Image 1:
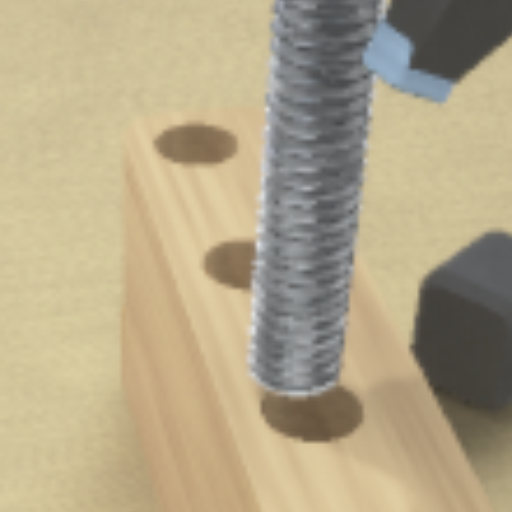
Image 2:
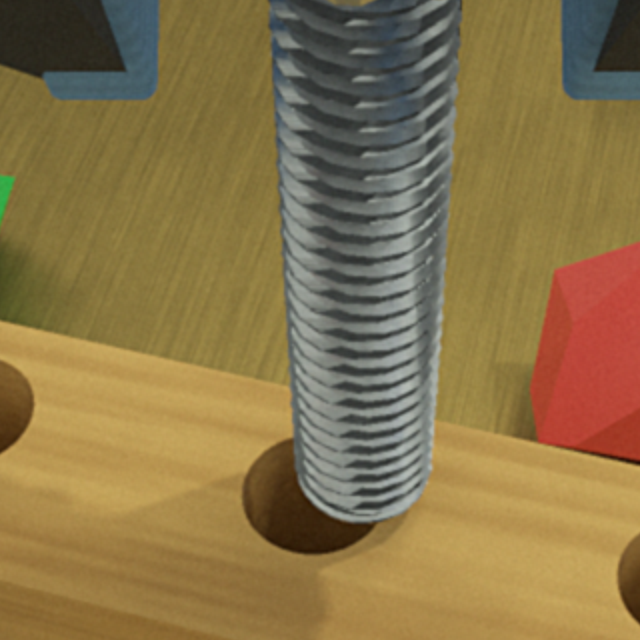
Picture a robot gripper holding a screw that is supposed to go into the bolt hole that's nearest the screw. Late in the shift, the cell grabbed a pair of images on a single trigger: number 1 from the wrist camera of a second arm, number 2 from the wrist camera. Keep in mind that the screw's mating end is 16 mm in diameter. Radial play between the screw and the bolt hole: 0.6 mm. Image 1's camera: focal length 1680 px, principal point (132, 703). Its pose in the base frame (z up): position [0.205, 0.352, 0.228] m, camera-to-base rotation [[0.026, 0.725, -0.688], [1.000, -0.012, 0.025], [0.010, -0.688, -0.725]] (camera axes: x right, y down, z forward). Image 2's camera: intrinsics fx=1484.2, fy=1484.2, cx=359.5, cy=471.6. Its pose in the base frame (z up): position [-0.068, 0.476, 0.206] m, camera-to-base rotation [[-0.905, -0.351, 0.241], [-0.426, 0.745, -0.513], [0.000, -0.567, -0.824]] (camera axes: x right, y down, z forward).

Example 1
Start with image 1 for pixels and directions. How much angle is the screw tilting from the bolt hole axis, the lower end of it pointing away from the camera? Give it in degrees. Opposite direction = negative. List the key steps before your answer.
Lower end at (293, 371)
50 mm back along its center line: (321, 84)
If it were straight, that would be at (321, 84)
The difference has a component of 0.0 px away from the camera
At about 3.24 px/mm, that's 0.0 / 3.24 = 0.0 mm
Its top leans asin(0.0 / 50) = 0° that way
So: 0
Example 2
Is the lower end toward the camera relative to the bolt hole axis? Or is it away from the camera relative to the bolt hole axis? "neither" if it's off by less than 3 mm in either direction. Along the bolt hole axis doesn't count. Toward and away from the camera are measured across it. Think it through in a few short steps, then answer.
Image 1: lower end at (293, 371), bolt hole at (312, 410)
Image 2: lower end at (363, 470), bolt hole at (314, 492)
Let g be the gap along the axis, d the offset away from image 1's camera, and s the offset to the right in image 1
s ≈ -3.7 mm
In image 1 it looks 6.0 mm out along the axis: 0.81 g + 0.59 d = 6.0
In image 2 it looks 2.4 mm out along the axis: 0.56 g - 0.5 d - 0.66 s = 2.4
Solving: g = 4.0 mm, d = 4.6 mm
So: Away
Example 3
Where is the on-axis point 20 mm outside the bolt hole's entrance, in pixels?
(323, 306)
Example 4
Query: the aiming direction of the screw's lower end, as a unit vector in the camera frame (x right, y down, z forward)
[-0.01, 0.69, 0.73]
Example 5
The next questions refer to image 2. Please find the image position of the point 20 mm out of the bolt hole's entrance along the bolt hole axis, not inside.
(309, 389)
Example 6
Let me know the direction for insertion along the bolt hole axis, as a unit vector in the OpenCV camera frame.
[0.00, 0.57, 0.82]
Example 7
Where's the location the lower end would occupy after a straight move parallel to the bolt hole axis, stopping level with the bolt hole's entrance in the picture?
(363, 489)
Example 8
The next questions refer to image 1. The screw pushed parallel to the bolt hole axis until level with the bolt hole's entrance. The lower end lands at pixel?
(291, 392)
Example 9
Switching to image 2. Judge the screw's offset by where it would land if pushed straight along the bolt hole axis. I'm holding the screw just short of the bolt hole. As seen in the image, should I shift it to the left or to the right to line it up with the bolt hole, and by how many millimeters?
To the left, 5.9 mm
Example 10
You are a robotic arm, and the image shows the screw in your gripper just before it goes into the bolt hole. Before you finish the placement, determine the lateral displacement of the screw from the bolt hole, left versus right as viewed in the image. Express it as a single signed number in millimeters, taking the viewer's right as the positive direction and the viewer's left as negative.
+5.9 mm
